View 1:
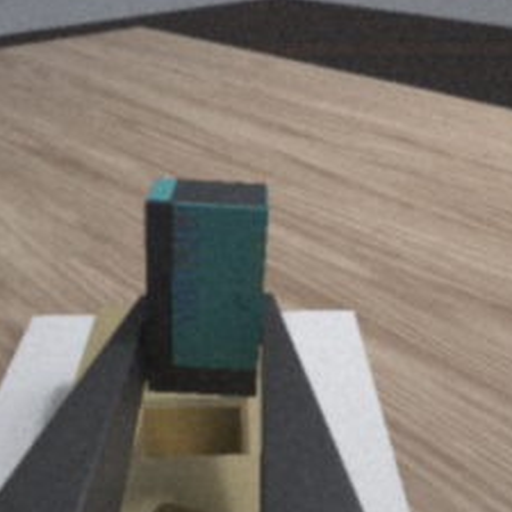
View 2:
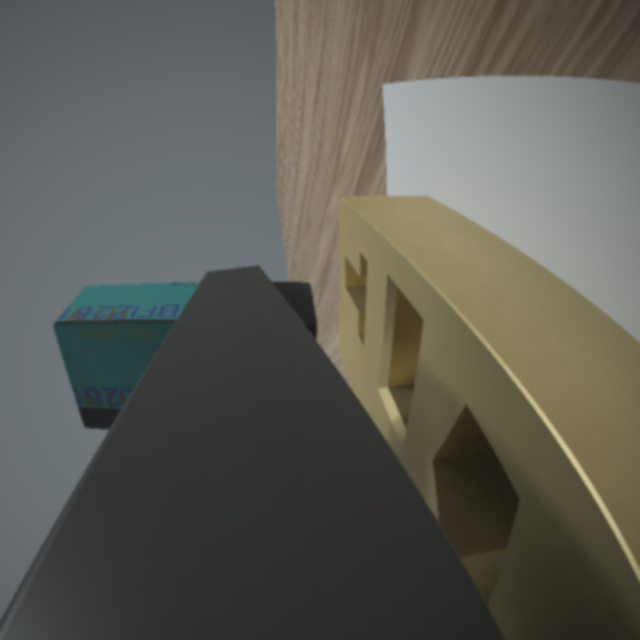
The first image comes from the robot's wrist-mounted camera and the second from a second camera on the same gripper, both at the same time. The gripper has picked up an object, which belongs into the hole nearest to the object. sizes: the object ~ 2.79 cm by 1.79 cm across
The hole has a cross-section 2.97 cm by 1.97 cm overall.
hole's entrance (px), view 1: (189, 425)
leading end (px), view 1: (204, 375)
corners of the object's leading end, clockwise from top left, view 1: (157, 355), (255, 360), (254, 397), (148, 392)
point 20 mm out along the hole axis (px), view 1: (186, 369)
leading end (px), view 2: (310, 360)
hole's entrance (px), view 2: (397, 360)
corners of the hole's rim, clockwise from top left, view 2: (389, 284), (419, 324), (401, 437), (380, 387)
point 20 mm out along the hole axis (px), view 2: (314, 367)
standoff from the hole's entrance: 21.4 mm
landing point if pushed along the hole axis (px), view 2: (405, 352)
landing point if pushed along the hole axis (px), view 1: (207, 436)

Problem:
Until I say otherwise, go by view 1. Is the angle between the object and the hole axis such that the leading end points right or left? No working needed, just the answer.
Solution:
left

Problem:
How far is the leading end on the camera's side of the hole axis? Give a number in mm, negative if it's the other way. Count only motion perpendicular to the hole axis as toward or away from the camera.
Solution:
5.2

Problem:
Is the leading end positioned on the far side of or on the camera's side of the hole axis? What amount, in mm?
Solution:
5.2 mm to the camera's side

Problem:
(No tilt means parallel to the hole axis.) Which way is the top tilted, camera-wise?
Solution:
Away from the camera.

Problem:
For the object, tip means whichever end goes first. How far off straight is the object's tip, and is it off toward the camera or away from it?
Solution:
4°, toward the camera

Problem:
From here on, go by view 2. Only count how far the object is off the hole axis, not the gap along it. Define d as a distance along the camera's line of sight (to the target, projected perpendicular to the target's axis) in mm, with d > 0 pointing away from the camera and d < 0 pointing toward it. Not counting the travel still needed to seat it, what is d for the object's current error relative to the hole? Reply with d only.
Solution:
-6.8

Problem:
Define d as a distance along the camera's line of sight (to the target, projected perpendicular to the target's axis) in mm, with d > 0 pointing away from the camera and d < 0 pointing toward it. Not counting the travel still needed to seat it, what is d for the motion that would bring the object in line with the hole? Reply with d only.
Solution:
6.8
